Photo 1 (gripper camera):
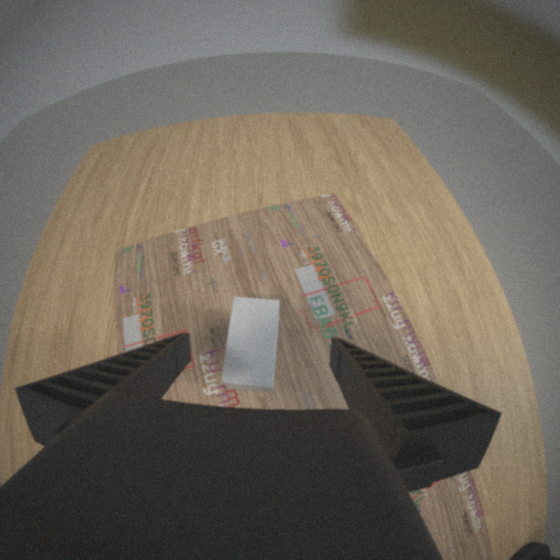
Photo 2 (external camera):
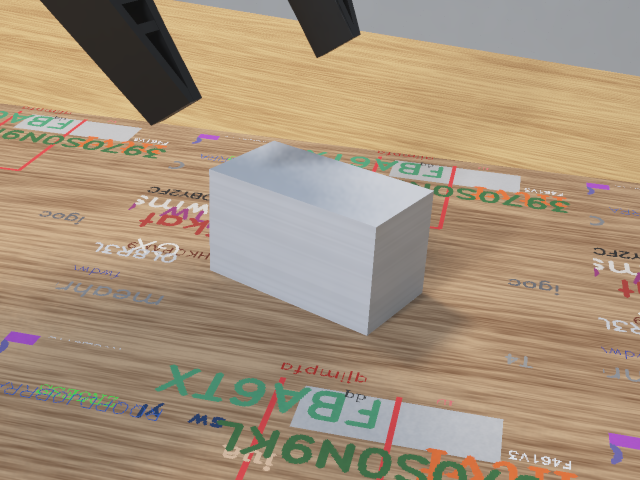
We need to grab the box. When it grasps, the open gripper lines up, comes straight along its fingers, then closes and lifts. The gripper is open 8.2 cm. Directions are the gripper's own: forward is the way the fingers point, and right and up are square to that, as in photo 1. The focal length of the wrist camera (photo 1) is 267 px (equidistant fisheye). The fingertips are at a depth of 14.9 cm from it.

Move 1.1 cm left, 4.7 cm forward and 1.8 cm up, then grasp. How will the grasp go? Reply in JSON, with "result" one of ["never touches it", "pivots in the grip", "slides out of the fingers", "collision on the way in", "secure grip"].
{"result": "never touches it"}

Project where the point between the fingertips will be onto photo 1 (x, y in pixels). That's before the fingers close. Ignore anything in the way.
(248, 304)

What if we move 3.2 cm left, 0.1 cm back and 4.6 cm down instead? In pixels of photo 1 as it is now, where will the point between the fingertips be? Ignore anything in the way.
(209, 413)

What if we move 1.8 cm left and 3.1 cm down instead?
(230, 396)

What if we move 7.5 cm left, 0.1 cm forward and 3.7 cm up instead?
(136, 282)

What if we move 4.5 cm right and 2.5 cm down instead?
(332, 389)

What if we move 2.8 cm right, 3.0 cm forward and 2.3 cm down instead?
(302, 366)

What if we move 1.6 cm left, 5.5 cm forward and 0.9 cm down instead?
(243, 336)

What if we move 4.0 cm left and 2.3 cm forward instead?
(202, 335)

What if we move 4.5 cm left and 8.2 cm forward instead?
(215, 315)
